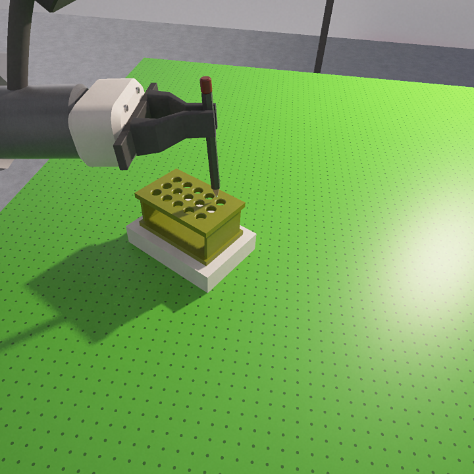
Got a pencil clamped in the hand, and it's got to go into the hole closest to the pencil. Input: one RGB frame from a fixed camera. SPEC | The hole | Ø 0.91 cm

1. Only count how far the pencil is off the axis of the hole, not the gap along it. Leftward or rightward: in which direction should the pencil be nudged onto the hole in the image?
Rightward

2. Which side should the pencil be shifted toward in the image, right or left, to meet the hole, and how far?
Right, 3 mm

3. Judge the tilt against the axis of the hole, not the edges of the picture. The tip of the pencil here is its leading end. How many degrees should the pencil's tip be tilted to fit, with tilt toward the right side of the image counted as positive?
-5°

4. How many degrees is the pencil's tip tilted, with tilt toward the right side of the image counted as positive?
5°

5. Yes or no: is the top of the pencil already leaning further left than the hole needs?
yes
